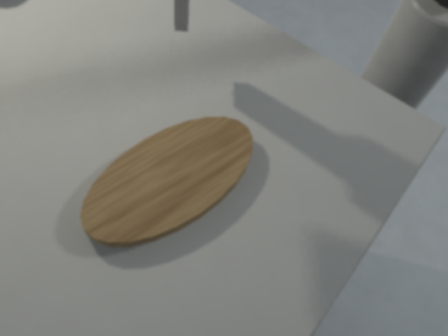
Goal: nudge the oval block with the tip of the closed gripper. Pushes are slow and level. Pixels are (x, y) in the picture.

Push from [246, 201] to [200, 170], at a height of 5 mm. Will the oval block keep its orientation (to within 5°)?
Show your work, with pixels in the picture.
In the picture, it goes mostly left.
The center of mass is at [171, 177].
The push's line passes above the center of mass.
Pushing left, above the center of mass, turns it counterclockwise.
Answer: No.
